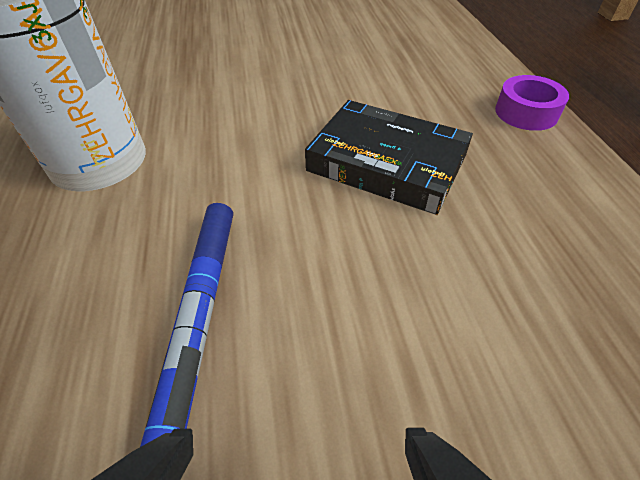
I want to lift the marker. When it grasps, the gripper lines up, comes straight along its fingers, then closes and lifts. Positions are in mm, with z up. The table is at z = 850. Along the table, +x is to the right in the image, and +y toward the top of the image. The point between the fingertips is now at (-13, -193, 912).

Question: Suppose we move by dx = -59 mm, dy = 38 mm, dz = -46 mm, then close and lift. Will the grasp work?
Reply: No
